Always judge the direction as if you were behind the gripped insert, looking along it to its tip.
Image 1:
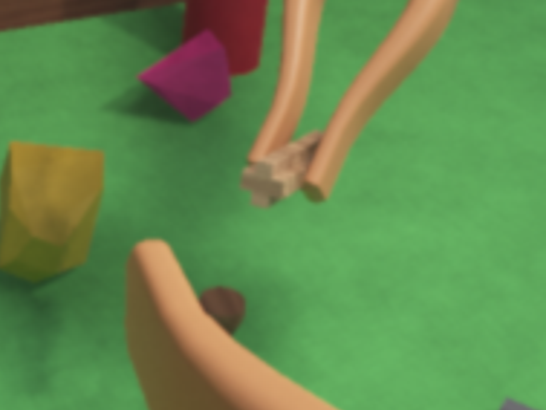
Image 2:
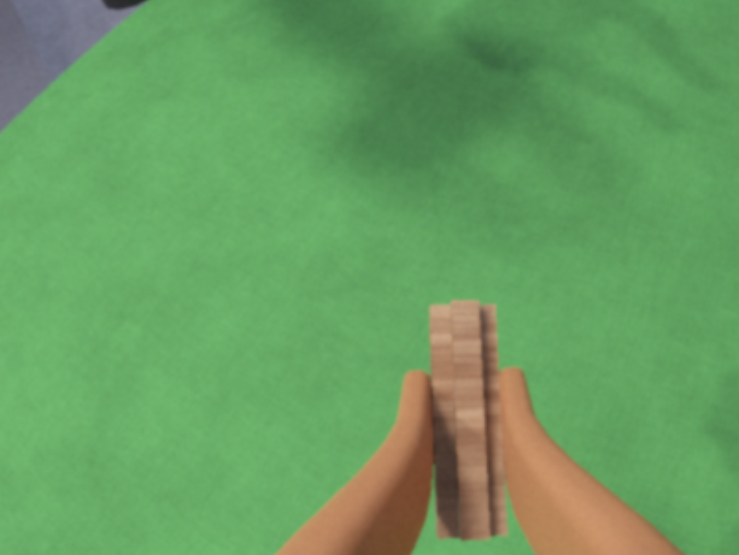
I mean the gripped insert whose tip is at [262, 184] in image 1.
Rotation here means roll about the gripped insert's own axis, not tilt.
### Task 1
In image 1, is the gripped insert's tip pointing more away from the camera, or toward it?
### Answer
Toward
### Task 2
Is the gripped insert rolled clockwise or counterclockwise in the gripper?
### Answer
Clockwise
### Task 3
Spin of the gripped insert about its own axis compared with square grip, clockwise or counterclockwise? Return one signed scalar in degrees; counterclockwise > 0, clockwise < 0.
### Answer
-6
